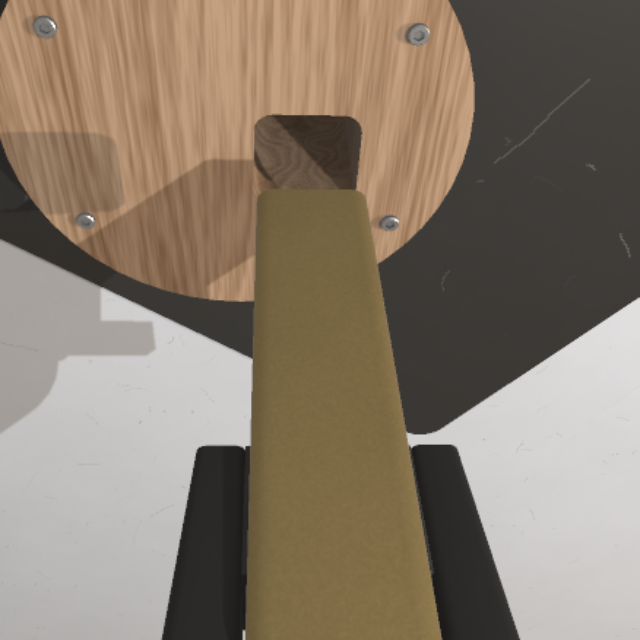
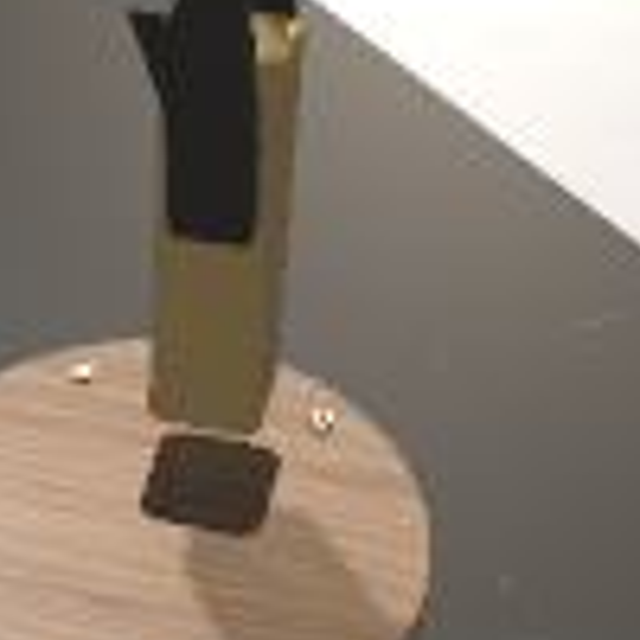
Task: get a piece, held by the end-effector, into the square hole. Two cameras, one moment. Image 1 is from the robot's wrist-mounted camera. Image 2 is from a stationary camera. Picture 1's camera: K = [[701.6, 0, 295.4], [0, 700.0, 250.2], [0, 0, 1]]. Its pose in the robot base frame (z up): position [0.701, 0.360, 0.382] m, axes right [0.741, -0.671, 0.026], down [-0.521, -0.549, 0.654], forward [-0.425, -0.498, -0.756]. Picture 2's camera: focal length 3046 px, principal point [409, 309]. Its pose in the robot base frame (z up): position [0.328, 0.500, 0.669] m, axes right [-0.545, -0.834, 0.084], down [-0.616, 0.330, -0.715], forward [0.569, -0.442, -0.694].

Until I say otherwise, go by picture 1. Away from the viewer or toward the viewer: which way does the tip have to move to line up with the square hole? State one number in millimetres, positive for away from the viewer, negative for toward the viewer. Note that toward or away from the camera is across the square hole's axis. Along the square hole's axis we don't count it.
0.4
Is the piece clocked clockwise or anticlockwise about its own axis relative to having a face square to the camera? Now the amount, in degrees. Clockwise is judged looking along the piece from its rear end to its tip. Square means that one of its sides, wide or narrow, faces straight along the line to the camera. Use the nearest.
Clockwise, 5 degrees
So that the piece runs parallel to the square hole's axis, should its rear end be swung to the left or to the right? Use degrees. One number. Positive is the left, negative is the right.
0
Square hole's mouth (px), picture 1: [306, 161]
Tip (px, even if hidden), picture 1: [309, 228]
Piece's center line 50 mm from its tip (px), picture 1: [324, 454]
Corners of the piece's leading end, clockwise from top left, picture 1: [263, 190], [360, 191], [352, 263], [263, 262]
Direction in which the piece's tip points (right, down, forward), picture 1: [-0.03, -0.65, 0.76]
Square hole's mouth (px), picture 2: [210, 482]
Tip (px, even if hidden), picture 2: [213, 393]
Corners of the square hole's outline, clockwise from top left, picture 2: [165, 426], [285, 450], [258, 540], [133, 515]
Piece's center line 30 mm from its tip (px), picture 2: [220, 272]
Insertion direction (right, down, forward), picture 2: [-0.08, 0.72, 0.69]
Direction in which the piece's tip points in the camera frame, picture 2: [-0.08, 0.72, 0.69]
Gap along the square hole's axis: 23.7 mm
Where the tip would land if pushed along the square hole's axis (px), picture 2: [208, 483]
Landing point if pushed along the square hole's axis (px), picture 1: [305, 160]
